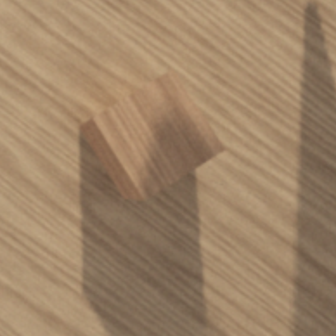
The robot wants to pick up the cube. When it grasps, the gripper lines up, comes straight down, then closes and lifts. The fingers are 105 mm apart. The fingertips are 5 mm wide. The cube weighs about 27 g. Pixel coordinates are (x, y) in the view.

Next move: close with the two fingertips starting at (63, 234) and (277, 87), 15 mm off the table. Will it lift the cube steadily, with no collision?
Yes
